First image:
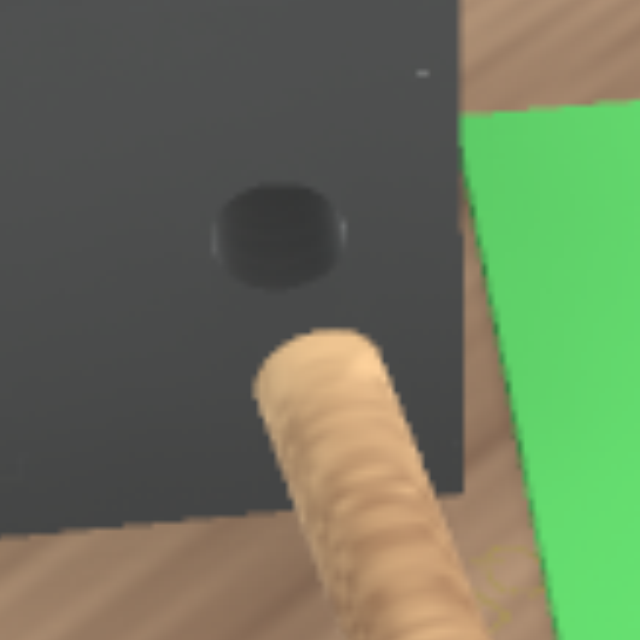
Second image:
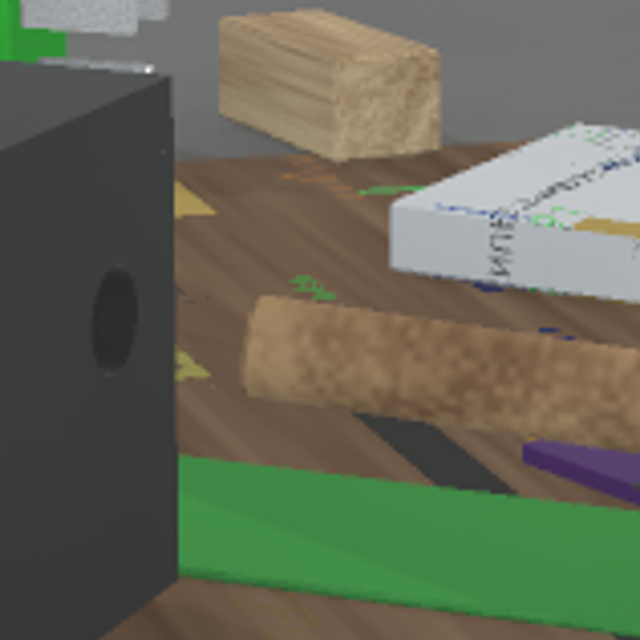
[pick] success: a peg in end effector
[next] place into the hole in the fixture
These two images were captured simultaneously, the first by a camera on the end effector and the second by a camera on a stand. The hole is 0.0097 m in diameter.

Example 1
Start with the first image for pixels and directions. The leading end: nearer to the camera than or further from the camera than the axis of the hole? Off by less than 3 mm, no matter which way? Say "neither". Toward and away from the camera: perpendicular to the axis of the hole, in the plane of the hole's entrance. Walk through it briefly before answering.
The first image: leading end at [315, 370], hole at [278, 238]
The second image: leading end at [250, 344], hole at [114, 320]
Let g be the gap along the axis, d the offset away from the first image's camera, and s the offset to the right in the first image
s ≈ 1.5 mm
In the first image it looks 9.0 mm out along the axis: 0.65 g + 0.76 d - 0.01 s = 9.0
In the second image it looks 0.8 mm across the axis (down is positive): 0.95 d - 0.31 s = 0.8
Solving: g = 12.3 mm, d = 1.3 mm
Final answer: neither

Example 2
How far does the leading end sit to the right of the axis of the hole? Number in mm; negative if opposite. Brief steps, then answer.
Leading end at [315, 370], hole at [278, 238]
Gap along the axis ≈ 12.3 mm
Pushed straight in, it lands at [300, 249]
Its miss has a component of 20.7 px to the right
Scale that way ≈ 14.03 px/mm
Offset = 20.7 / 14.03 = 1.5 mm
Final answer: 1.5

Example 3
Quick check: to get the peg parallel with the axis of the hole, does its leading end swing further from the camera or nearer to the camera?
further

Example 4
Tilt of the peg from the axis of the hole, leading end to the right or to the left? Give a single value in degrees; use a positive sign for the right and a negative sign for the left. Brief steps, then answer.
Leading end at [315, 370]
20 mm back along its center line: [401, 599]
If it were straight, that would be at [343, 592]
The difference has a component of 57.4 px to the right
At about 15.65 px/mm, that's 57.4 / 15.65 = 3.7 mm
Its rear end leans asin(3.7 / 20) = 11° that way, so its leading end points to the left
Final answer: -11

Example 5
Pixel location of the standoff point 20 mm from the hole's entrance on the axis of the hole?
[302, 440]

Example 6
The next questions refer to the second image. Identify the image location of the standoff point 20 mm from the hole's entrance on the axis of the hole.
[326, 344]

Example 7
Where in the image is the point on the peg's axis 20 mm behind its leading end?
[474, 377]

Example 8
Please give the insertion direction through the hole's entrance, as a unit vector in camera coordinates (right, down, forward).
[-0.95, -0.14, 0.30]

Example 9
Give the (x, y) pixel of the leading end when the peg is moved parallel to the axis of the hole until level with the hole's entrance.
[122, 330]

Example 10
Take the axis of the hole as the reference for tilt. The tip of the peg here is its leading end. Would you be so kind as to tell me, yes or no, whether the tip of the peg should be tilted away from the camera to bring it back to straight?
Yes
